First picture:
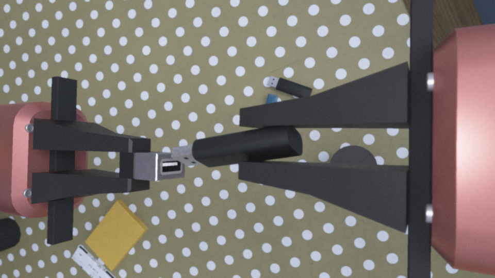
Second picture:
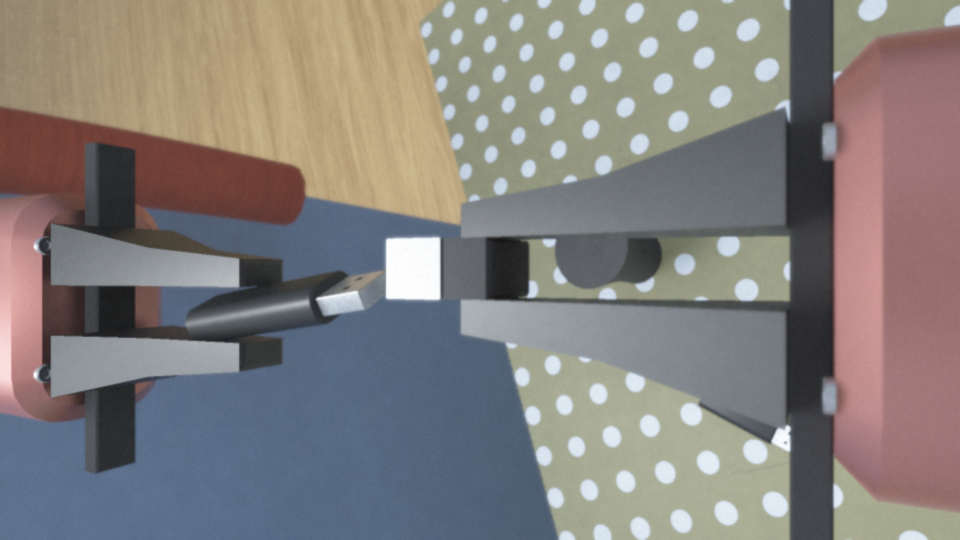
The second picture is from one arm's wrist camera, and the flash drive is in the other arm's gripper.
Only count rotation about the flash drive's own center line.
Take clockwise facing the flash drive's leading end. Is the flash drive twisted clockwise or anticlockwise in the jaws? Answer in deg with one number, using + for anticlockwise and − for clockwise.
22
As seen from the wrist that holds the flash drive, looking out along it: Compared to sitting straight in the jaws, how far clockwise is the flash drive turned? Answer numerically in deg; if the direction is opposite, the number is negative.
22
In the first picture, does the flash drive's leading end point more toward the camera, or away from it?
Away
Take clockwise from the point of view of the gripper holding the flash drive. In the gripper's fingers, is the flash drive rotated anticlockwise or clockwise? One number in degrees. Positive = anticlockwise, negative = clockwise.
-22
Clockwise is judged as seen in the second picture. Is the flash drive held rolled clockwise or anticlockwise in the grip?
Anticlockwise
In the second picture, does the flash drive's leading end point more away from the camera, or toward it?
Toward
